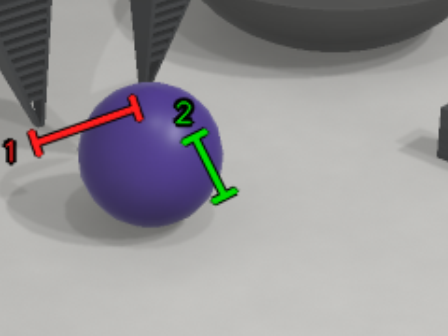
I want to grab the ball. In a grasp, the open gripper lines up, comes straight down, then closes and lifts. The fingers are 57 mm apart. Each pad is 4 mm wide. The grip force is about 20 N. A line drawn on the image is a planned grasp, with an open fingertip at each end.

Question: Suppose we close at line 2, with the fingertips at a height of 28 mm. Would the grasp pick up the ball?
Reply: No
